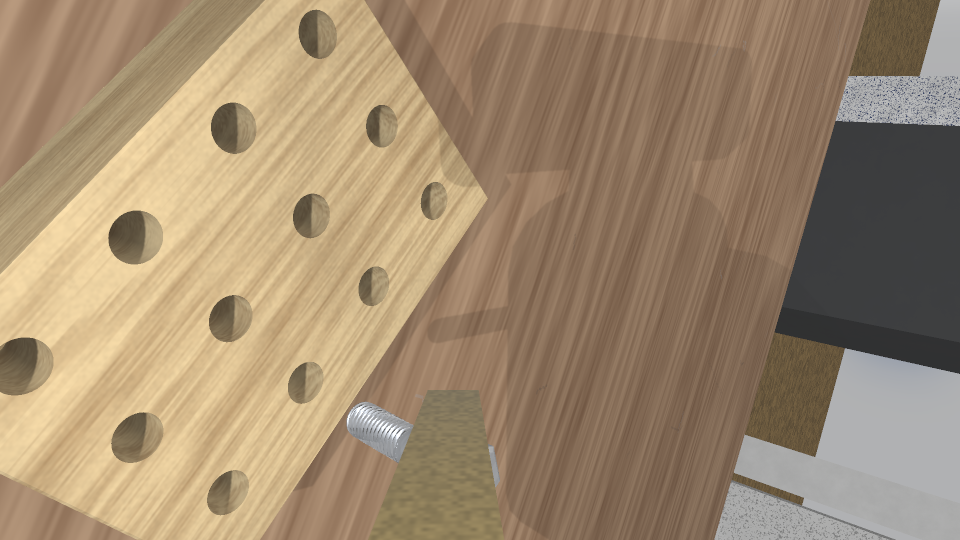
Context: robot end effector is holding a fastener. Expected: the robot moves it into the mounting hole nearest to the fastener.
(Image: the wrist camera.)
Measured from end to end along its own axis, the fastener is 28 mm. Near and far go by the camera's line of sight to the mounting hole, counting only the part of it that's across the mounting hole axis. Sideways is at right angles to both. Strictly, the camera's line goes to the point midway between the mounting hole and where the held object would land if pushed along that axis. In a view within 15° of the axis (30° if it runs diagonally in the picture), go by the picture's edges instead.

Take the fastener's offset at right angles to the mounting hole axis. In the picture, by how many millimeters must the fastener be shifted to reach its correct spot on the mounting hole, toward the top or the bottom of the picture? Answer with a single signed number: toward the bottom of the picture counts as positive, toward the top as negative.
-1.6 mm
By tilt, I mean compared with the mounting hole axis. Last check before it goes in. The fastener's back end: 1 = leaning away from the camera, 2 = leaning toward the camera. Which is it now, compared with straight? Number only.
2
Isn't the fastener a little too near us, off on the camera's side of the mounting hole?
No
